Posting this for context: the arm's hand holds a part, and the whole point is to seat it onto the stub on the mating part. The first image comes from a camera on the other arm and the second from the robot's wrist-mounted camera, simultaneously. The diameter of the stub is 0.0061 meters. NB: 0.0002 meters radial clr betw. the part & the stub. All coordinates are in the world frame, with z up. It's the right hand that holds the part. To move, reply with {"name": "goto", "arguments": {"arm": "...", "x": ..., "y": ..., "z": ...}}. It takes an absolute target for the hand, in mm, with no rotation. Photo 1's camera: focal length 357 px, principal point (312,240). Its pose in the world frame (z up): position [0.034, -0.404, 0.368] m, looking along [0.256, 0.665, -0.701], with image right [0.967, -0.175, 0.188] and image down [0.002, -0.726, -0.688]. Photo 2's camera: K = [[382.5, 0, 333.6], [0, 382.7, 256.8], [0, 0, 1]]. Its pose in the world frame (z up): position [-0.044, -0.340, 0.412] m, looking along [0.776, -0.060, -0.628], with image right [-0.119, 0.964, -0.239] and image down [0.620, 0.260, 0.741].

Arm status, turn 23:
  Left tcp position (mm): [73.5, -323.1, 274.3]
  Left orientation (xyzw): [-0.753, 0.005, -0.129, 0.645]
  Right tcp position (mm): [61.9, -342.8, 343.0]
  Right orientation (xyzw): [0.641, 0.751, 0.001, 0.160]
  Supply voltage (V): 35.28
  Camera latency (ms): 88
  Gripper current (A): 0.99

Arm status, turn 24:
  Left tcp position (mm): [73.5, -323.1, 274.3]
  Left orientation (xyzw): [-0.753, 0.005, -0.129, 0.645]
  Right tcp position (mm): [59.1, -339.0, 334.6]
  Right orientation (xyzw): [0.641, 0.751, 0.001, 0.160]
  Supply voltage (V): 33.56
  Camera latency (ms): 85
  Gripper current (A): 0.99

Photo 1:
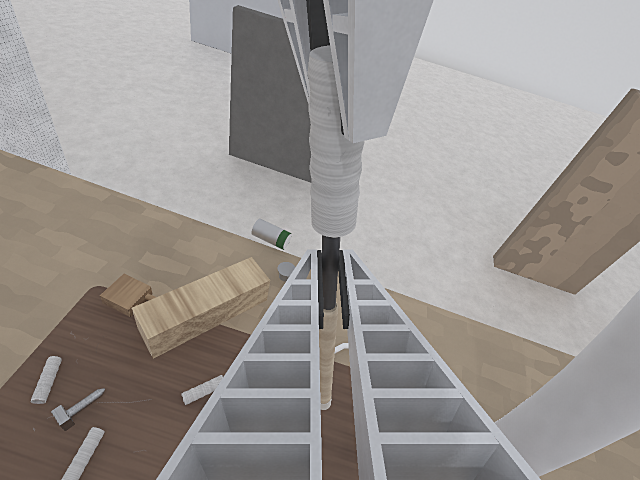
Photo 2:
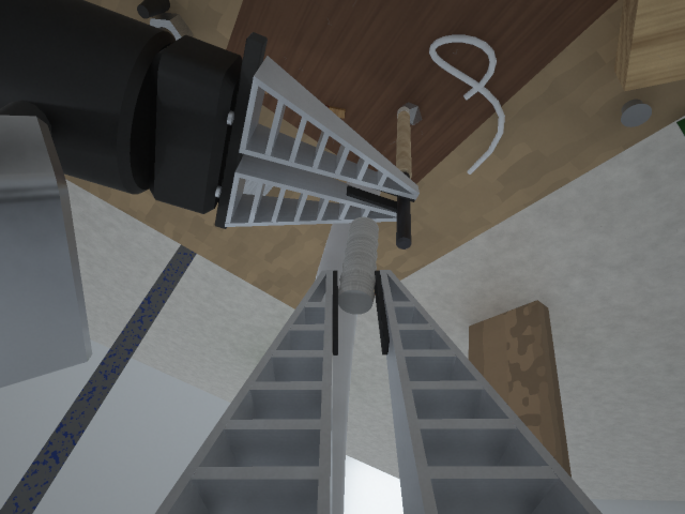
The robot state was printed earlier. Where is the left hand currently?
[73.5, -323.1, 274.3]
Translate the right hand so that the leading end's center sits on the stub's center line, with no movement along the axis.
{"name": "goto", "arguments": {"arm": "right", "x": 63.1, "y": -322.2, "z": 334.0}}
